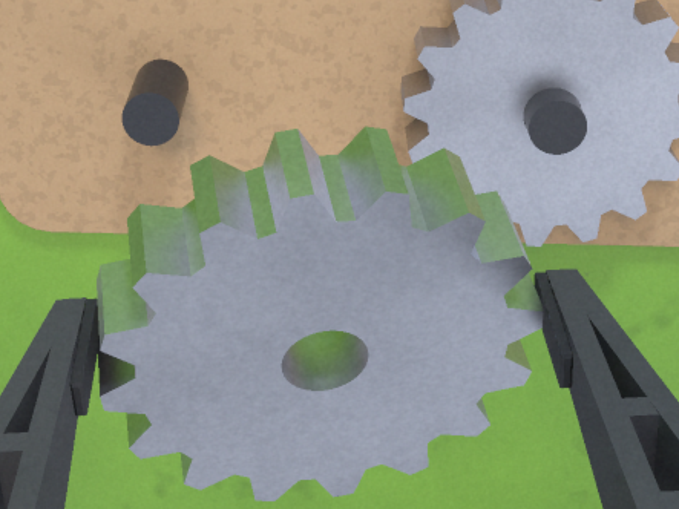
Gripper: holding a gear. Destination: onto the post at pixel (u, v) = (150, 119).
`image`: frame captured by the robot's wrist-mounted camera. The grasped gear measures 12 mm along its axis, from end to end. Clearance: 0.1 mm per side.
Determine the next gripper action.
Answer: Tilt the gear's tail end 12.9° left and 14.1° to the near side, pivoting on its leading end. Shift the gear 0.029 m left and 0.012 m to the far side. Then guide it straight on.
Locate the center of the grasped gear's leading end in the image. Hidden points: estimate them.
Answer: (309, 292)
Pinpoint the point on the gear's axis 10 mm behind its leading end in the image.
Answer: (322, 351)
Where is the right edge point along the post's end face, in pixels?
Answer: (178, 124)
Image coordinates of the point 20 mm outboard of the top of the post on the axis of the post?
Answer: (135, 164)
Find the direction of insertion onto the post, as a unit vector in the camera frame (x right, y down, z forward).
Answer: [0.04, -0.36, 0.93]
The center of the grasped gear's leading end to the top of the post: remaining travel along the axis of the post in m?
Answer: 0.074 m
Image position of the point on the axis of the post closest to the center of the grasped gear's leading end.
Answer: (81, 334)
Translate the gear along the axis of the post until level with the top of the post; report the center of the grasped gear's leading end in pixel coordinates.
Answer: (314, 87)
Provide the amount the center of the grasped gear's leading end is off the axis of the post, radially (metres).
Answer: 0.031
